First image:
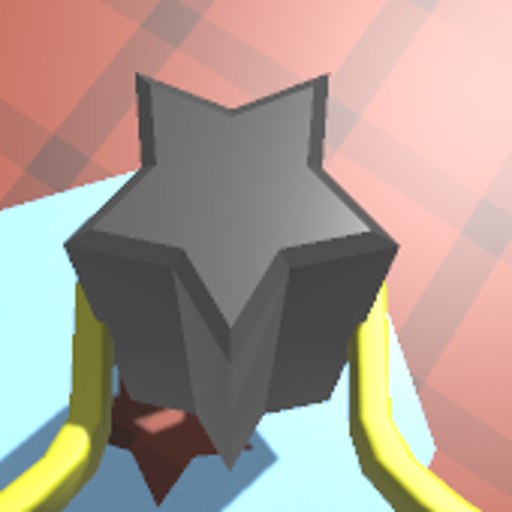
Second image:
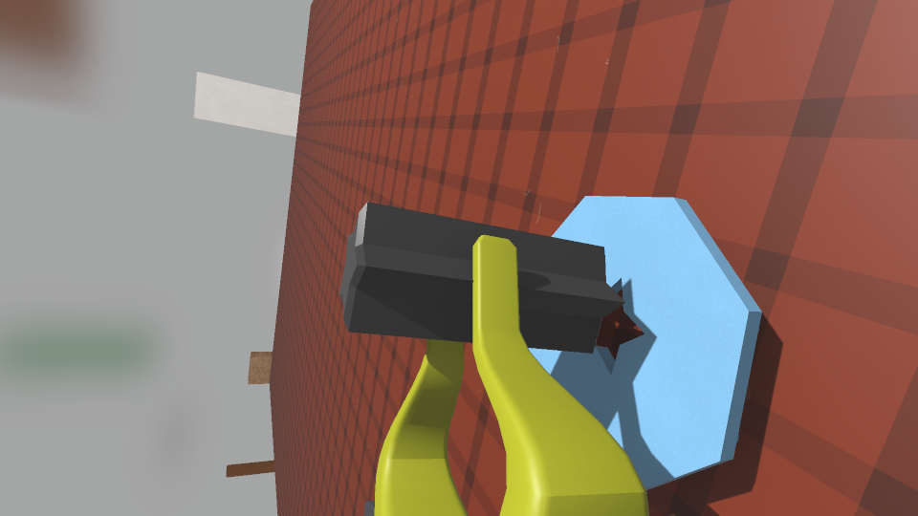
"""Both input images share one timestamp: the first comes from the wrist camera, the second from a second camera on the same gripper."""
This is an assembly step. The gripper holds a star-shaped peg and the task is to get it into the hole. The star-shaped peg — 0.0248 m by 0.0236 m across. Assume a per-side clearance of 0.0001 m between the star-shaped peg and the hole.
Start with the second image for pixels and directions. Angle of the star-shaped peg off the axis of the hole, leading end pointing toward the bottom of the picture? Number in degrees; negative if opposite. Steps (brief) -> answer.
Leading end at (591, 299)
50 mm back along its center line: (387, 270)
If it were straight, that would be at (391, 288)
The difference has a component of 18.1 px toward the top of the picture
At about 5.07 px/mm, that's 18.1 / 5.07 = 3.6 mm
Its rear end leans asin(3.6 / 50) = 4° that way, so its leading end points toward the bottom of the picture
=> +4
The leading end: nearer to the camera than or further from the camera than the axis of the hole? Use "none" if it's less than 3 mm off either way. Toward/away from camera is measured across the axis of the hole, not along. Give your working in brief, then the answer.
Leading end at (591, 299), hole at (604, 323)
Gap along the axis ≈ 10.7 mm
Pushed straight in, it lands at (624, 301)
Its miss has a component of 20.0 px nearer to the camera
Scale that way ≈ 2.9 px/mm
Offset = 20.0 / 2.9 = 6.9 mm
=> Nearer
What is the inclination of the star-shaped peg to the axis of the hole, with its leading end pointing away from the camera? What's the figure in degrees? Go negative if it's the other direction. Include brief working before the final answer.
If it were straight, the star-shaped peg would be seen about 48° from end-on
It's seen about 52° from end-on
Its rear end leans 52 - 48 = 4° further from the camera, so its leading end points nearer to the camera
=> -4
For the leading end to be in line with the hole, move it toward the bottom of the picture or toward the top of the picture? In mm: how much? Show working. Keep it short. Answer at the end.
Leading end at (591, 299), hole at (604, 323)
Gap along the axis ≈ 10.7 mm
Pushed straight in, it lands at (624, 301)
Its miss has a component of 23.3 px toward the top of the picture
Scale that way ≈ 3.92 px/mm
Offset = 23.3 / 3.92 = 5.9 mm
=> 5.9 mm down
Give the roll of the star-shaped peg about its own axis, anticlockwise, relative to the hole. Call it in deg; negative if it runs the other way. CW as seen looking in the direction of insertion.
+4
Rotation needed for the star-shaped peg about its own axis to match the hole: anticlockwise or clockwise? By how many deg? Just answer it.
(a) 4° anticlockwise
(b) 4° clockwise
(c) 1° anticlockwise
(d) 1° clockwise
b
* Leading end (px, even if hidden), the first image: (230, 372)
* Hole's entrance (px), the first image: (166, 411)
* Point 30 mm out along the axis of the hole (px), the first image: (164, 382)
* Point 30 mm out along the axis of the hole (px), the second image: (507, 321)
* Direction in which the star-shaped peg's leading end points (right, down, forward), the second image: [0.92, 0.15, 0.35]
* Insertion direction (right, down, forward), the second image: [0.90, 0.08, 0.43]
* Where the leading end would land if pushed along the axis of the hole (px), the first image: (226, 383)
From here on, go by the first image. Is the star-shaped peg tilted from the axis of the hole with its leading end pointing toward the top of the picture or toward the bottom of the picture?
Down
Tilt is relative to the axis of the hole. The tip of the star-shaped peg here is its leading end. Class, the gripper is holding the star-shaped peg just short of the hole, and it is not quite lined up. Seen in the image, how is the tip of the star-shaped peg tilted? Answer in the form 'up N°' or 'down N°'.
down 5°
